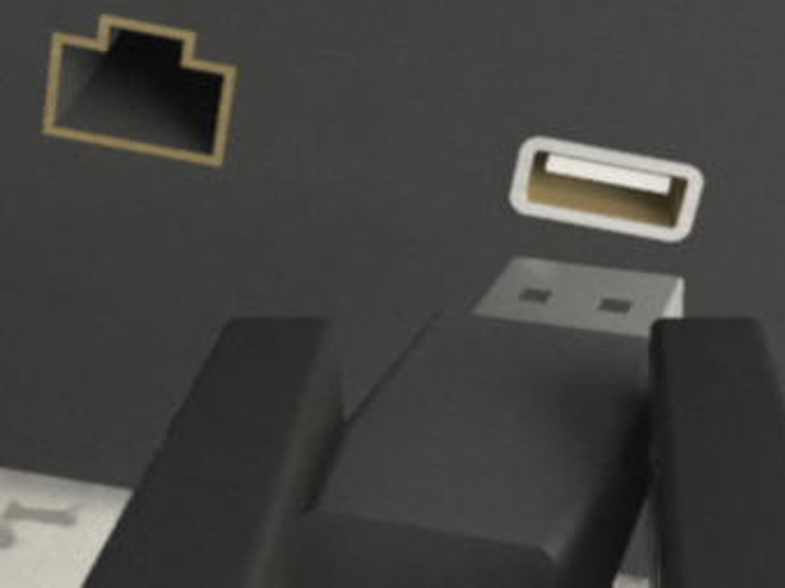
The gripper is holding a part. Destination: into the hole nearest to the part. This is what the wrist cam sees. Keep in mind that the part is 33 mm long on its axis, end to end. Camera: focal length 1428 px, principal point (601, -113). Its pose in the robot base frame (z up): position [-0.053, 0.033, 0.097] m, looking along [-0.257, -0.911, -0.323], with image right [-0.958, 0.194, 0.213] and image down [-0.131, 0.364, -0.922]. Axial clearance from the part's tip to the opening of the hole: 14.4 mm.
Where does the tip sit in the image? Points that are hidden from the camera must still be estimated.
(595, 296)
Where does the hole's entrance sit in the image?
(606, 189)
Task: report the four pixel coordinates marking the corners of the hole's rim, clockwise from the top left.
(535, 148), (690, 178), (676, 229), (522, 200)
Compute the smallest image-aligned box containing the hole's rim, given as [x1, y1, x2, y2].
[522, 148, 690, 229]
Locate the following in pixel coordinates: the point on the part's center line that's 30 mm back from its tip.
(445, 557)
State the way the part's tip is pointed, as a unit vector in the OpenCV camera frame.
[0.24, -0.14, 0.96]
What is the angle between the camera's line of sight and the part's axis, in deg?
28°
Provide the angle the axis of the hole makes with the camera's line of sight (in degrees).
31°
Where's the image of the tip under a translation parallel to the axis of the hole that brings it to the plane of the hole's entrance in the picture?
(596, 185)
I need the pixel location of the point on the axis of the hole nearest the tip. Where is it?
(606, 301)
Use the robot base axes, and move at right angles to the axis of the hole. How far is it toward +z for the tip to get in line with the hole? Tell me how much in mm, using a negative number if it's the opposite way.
-0.2
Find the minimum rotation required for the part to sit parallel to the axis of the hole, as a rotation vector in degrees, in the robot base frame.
[-7, 2, 16]
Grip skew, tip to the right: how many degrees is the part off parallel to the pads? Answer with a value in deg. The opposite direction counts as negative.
14
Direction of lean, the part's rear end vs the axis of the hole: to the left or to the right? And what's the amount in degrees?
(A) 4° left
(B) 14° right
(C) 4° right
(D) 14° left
D
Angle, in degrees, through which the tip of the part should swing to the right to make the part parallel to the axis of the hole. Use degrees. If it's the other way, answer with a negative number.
-14
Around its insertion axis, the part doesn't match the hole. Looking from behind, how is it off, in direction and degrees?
Counter-clockwise by 12°
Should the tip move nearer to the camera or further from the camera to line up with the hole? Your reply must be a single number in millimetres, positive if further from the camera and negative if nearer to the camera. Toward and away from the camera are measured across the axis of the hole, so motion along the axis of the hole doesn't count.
0.3
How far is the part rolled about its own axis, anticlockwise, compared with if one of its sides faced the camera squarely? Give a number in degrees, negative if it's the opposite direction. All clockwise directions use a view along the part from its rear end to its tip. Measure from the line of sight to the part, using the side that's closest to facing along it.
27
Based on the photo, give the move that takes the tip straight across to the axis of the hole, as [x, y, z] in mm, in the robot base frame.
[-0.8, 0.2, -0.2]
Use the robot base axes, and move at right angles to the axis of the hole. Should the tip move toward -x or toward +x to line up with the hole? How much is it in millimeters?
-x, 0.8 mm
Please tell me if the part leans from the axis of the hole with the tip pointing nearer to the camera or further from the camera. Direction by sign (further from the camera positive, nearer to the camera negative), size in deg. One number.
11
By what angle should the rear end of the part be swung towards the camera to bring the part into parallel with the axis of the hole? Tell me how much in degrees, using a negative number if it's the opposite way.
-11
